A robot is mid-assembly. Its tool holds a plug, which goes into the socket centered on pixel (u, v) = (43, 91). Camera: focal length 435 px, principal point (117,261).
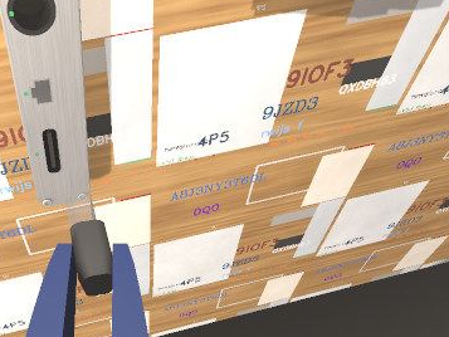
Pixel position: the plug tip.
(81,202)
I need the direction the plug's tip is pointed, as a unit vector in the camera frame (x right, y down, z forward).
[-0.20, -0.80, 0.56]
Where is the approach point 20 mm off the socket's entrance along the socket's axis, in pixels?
(49,116)
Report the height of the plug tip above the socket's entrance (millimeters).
89.3 mm
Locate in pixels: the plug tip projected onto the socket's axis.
(78,228)
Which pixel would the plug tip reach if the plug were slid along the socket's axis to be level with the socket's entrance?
(43,64)
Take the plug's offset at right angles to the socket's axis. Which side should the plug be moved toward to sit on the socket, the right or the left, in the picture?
left
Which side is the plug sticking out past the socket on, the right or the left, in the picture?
right
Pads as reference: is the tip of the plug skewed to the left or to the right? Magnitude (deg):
left, 12°
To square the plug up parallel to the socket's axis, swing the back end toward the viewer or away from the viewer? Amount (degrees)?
0°
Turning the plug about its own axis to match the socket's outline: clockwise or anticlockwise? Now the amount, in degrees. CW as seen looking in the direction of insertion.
clockwise, 1°
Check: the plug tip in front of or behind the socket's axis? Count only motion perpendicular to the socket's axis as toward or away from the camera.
in front
